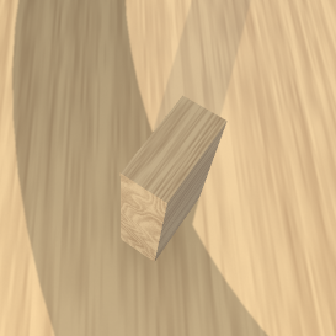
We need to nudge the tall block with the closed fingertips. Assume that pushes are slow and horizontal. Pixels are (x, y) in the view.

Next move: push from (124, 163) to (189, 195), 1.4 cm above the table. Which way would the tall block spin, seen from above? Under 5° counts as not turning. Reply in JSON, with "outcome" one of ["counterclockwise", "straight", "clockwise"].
{"outcome": "clockwise"}
